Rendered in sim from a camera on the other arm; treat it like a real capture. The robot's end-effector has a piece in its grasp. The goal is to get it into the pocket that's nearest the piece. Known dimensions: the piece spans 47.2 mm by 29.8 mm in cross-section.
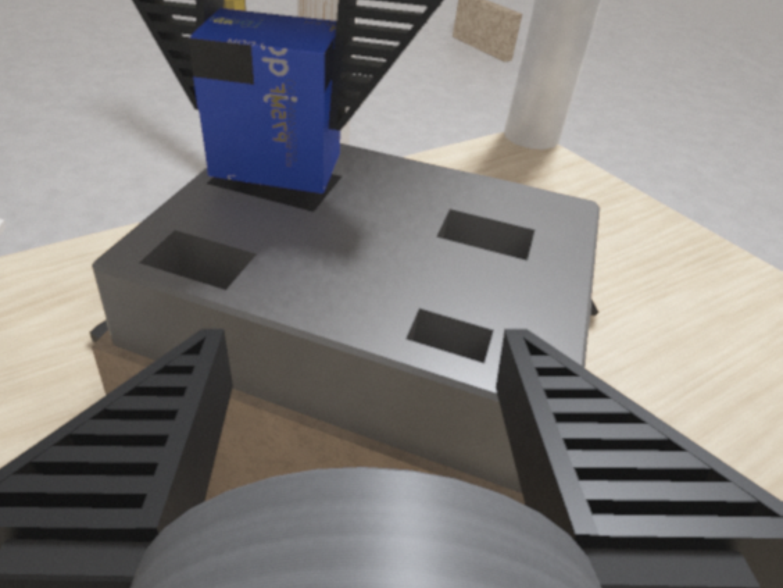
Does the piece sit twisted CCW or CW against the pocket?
It sits twisted 9° CCW.

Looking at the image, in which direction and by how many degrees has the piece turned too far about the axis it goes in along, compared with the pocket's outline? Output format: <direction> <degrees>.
counterclockwise 9

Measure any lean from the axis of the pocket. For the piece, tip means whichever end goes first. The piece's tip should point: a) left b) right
a

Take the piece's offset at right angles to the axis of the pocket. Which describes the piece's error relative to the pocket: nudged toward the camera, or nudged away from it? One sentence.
It's nudged away from the camera.

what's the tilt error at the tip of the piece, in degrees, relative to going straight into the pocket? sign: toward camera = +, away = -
-4°

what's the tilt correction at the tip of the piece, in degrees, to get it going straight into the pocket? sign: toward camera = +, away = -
+4°
